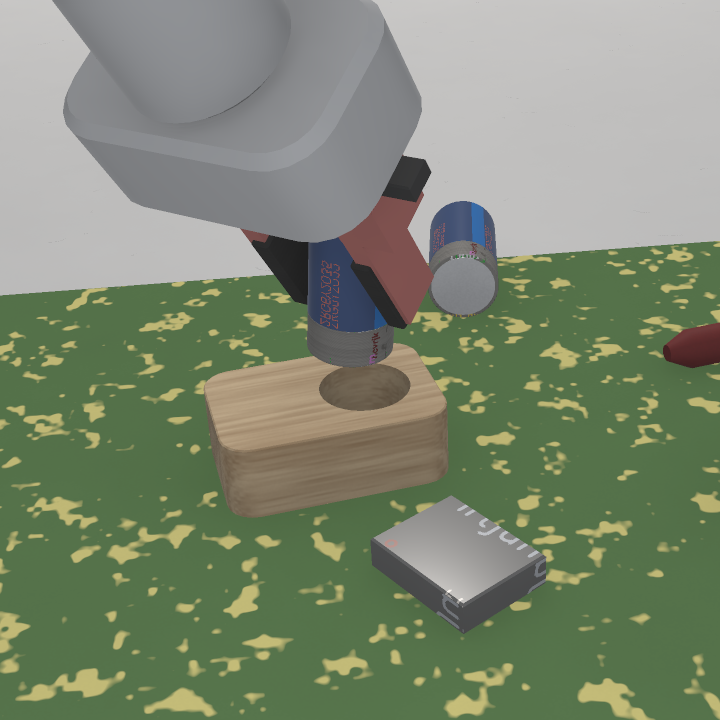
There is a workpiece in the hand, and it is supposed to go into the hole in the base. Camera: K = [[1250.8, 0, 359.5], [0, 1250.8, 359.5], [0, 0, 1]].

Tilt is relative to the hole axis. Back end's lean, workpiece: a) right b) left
a
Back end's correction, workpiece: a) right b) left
b
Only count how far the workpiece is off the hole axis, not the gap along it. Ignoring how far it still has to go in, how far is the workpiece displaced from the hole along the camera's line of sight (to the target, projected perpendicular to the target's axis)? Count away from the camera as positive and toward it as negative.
+3 mm
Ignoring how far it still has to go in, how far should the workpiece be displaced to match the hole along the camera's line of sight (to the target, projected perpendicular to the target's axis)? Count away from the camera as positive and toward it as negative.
-3 mm
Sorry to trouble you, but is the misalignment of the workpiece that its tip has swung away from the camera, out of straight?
Yes
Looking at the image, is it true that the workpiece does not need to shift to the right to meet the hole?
No
